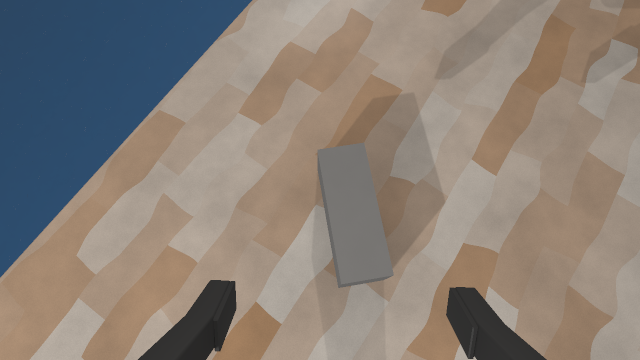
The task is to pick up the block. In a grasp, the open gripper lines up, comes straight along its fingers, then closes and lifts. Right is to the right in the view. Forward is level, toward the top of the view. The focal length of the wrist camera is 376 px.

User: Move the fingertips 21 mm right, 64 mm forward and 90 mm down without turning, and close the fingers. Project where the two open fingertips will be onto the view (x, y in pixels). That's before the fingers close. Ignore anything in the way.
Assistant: (295, 210) and (427, 214)

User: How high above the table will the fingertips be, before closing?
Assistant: 38 mm

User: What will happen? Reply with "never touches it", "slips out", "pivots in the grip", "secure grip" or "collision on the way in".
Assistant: secure grip

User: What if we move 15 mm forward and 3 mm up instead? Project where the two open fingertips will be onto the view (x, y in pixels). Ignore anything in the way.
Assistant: (237, 260) and (446, 266)

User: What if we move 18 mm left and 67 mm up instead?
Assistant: (129, 285) and (460, 295)

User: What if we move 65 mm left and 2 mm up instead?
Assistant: (92, 294) and (306, 300)
